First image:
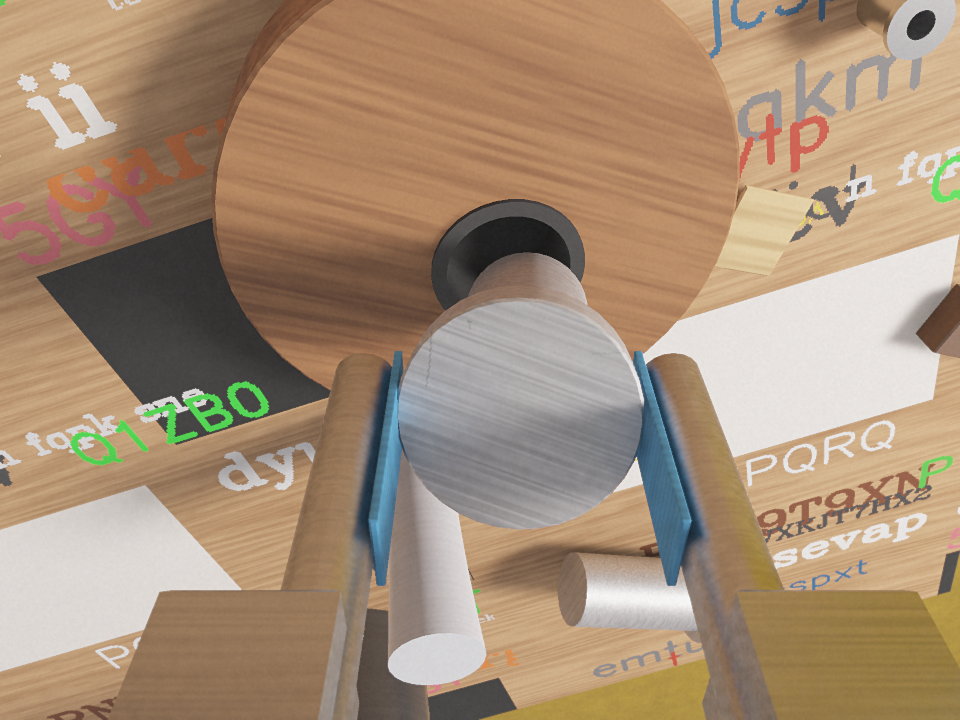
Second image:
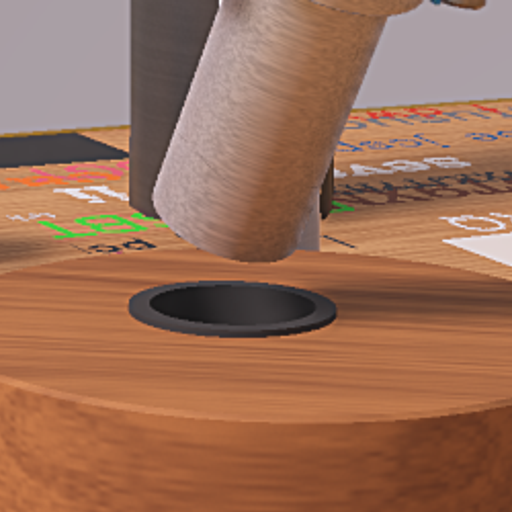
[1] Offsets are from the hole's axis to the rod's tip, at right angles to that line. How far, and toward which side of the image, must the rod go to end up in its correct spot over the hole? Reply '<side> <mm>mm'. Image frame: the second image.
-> right 1.5mm
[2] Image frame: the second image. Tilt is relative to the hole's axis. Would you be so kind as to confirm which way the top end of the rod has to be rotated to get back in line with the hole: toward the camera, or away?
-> Away
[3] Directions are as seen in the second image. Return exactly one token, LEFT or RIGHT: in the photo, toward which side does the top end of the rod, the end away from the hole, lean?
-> RIGHT
